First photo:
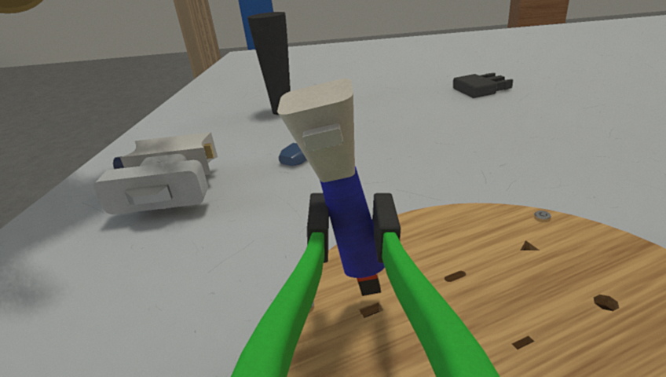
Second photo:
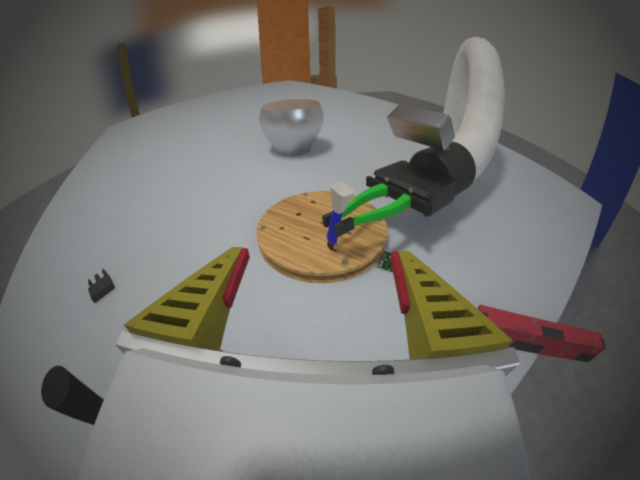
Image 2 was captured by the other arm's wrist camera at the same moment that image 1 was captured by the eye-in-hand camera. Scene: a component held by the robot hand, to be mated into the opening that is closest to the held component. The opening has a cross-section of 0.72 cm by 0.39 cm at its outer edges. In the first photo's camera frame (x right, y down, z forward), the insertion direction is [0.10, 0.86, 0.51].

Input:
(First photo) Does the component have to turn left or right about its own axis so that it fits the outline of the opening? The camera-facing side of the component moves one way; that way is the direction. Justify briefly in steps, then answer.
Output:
Across its lower end, its midline runs from (361, 292) to (381, 289)
Matched to the opening, that would run from (362, 295) to (379, 286)
So it's rolled about 22° left
Answer: Right

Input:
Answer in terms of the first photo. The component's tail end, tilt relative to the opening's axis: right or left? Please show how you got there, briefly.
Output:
Lower end at (371, 291)
50 mm back along its center line: (335, 165)
If it were straight, that would be at (362, 155)
The difference has a component of 27.3 px left
At about 3.74 px/mm, that's 27.3 / 3.74 = 7.3 mm
Its tail end leans asin(7.3 / 50) = 8° that way, so its lower end points right
Answer: Left

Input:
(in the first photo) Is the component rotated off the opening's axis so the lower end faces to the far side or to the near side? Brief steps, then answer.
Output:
If it were straight, the component would be seen about 45° from end-on
It's seen about 42° from end-on
Its tail end leans 45 - 42 = 3° to the near side, so its lower end points to the far side
Answer: Far side

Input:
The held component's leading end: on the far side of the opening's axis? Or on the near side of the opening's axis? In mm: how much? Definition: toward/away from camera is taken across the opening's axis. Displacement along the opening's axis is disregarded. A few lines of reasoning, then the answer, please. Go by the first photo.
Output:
The first photo: lower end at (371, 291), opening at (371, 309)
The second photo: lower end at (330, 247), opening at (333, 249)
Let g be the gap along the axis, d the offset away from the first photo's camera, and s the offset to the right in the first photo
s ≈ 0.4 mm
In the first photo it looks 5.9 mm out along the axis: 0.68 g + 0.73 d = 5.9
In the second photo it looks 2.0 mm out along the axis: 0.73 g - 0.4 d + 0.55 s = 2.0
Solving: g = 4.5 mm, d = 3.8 mm
Answer: Far side, 3.8 mm

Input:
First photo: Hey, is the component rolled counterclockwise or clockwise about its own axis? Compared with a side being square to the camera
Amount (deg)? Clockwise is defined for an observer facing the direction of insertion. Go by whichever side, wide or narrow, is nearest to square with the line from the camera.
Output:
Clockwise, 7 degrees
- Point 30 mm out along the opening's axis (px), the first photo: (366, 237)
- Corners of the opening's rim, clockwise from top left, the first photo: (359, 309), (378, 301), (383, 309), (364, 317)
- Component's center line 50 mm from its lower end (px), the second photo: (338, 208)
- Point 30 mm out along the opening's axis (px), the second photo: (333, 225)
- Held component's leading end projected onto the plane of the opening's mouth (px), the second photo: (329, 250)
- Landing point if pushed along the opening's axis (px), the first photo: (372, 300)
